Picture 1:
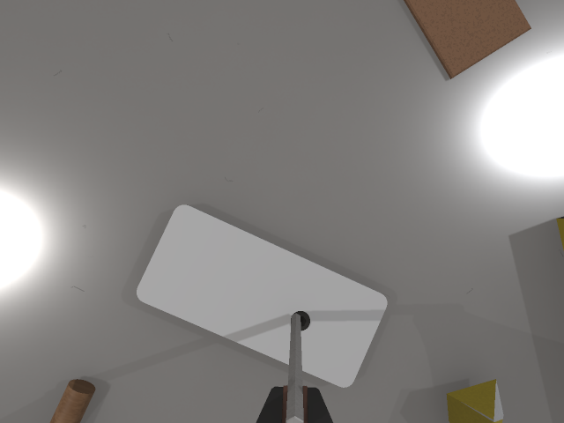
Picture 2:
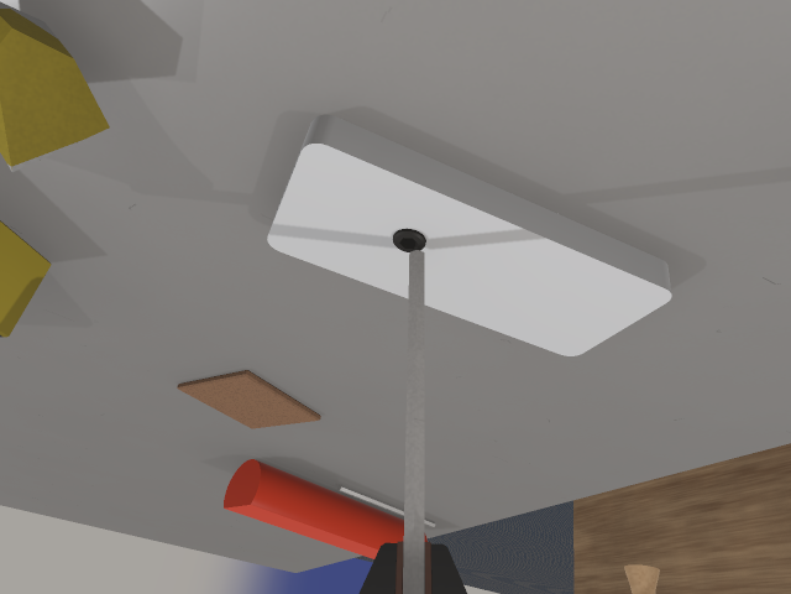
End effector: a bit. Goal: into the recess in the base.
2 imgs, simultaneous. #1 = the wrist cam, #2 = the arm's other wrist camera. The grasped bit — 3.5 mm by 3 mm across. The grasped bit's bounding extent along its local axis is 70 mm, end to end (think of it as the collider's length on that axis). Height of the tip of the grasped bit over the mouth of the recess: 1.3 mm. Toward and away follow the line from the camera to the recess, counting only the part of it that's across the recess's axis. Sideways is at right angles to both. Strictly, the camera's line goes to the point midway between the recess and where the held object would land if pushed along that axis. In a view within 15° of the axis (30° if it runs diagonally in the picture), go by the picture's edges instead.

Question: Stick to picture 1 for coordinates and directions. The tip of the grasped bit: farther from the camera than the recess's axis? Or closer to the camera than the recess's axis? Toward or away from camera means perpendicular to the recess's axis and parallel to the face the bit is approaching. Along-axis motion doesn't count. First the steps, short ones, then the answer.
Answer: Picture 1: tip at (295, 318), recess at (300, 321)
Picture 2: tip at (417, 254), recess at (408, 243)
Let g be the gap along the axis, d the offset away from picture 1's camera, and s the offset to the right in picture 1
s ≈ -0.9 mm
In picture 1 it looks -1.8 mm out along the axis: 0.28 g + 0.96 d + 0.01 s = -1.8
In picture 2 it looks 1.8 mm out along the axis: 0.79 g - 0.51 d + 0.35 s = 1.8
Solving: g = 1.2 mm, d = -2.2 mm
=> Closer
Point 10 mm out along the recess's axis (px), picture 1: (305, 329)
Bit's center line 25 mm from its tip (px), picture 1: (295, 342)
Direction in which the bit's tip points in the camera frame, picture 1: [0.02, -0.01, 1.00]
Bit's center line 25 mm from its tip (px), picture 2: (415, 365)
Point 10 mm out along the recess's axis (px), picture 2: (401, 284)
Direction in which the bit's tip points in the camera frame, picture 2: [0.02, -0.82, 0.57]
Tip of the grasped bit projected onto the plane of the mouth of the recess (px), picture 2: (417, 249)
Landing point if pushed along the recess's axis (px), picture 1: (295, 317)
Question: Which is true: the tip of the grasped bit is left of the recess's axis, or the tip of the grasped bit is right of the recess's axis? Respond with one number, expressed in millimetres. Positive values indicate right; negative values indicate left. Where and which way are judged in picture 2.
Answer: +2.0
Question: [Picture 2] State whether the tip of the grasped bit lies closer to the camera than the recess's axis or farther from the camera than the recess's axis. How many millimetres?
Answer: 1.3 mm farther
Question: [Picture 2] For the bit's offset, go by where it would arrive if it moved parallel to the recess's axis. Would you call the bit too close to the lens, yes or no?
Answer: No
